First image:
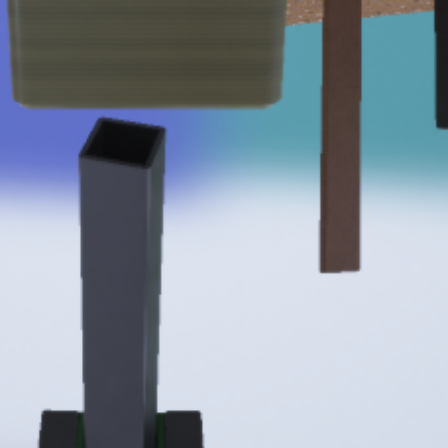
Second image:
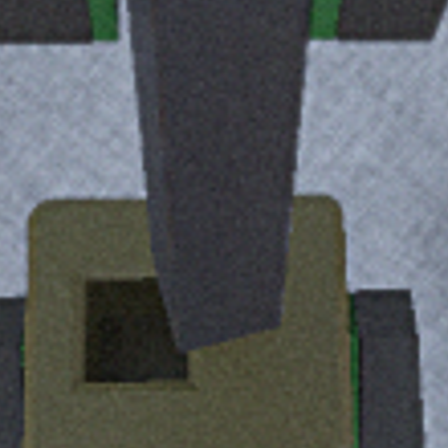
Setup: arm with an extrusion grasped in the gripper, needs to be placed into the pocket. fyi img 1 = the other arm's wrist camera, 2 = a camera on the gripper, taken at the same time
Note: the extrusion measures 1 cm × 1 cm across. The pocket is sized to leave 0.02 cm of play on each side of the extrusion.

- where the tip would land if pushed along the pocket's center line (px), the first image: (122, 61)
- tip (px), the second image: (216, 289)
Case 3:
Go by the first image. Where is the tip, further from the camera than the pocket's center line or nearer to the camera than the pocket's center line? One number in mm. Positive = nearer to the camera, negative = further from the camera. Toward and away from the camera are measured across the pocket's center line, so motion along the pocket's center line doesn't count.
-1.0
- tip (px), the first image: (123, 141)
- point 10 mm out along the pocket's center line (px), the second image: (129, 307)
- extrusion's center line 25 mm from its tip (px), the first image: (122, 279)
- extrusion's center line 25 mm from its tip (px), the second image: (215, 190)
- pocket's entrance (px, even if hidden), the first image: (184, 64)
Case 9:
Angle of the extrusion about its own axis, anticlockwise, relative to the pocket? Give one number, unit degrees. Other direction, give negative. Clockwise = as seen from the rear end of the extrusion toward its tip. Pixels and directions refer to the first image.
14
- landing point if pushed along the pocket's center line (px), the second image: (218, 315)
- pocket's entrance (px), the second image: (135, 327)
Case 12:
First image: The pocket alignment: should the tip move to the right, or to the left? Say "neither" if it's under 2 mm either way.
right
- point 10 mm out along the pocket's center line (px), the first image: (183, 132)
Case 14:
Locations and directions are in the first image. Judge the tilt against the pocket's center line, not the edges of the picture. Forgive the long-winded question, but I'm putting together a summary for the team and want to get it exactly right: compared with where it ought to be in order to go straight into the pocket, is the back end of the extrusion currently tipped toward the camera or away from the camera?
Away
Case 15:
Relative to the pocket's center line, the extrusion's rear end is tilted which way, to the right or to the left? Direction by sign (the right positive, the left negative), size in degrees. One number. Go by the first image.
-1
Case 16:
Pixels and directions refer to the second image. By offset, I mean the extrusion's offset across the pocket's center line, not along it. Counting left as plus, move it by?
8.2 mm
